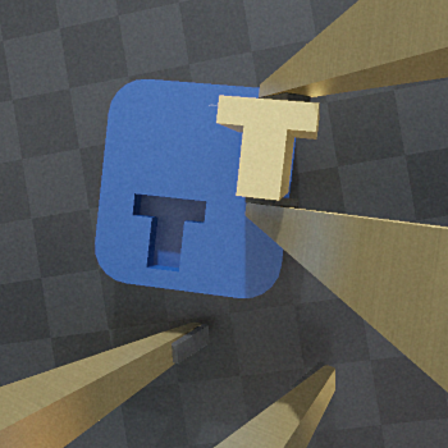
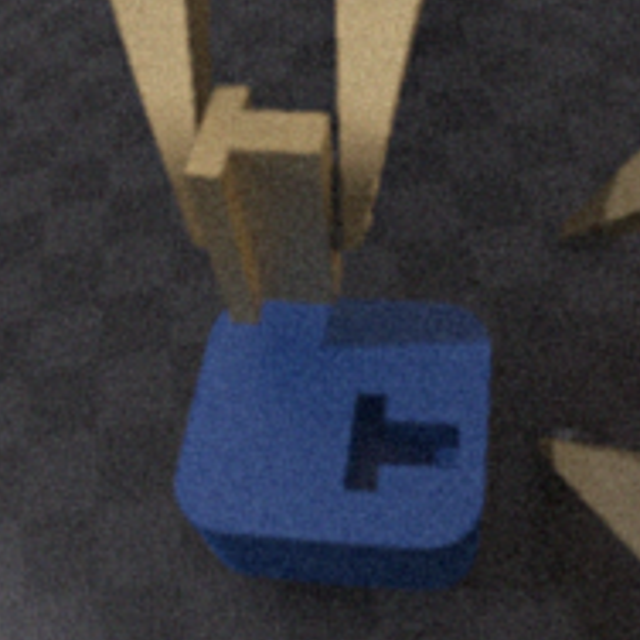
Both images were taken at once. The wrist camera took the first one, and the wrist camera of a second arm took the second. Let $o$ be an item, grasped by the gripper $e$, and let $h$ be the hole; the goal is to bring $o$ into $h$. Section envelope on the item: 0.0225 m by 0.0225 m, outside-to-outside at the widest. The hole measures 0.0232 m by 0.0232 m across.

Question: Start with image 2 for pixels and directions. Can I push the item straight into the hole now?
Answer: Not yet. Swing the item's back end 2° left and 3° away from the camera, pivoting on its tip. Move the item 17.7 mm right and 38.3 mm toward the camera. Then push it straight in.

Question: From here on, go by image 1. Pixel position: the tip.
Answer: [275, 152]

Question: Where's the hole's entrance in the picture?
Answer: [166, 233]

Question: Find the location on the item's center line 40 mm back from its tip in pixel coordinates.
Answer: [265, 149]

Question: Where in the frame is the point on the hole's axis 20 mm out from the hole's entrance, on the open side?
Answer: [155, 236]

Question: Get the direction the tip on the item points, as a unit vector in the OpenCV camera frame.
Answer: [0.23, -0.06, 0.97]

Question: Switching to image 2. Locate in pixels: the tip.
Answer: [289, 283]

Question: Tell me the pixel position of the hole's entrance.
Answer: [403, 443]

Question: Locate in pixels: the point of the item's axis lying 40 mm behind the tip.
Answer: [266, 158]

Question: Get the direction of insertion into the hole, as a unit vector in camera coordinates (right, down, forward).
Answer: [0.00, 0.49, 0.87]

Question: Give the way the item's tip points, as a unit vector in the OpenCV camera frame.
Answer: [-0.05, 0.45, 0.89]

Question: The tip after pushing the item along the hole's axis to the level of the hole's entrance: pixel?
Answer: [297, 314]

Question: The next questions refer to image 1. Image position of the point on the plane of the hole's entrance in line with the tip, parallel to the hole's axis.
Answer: [276, 155]

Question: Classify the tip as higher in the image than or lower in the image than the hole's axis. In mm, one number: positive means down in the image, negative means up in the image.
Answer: -24.5
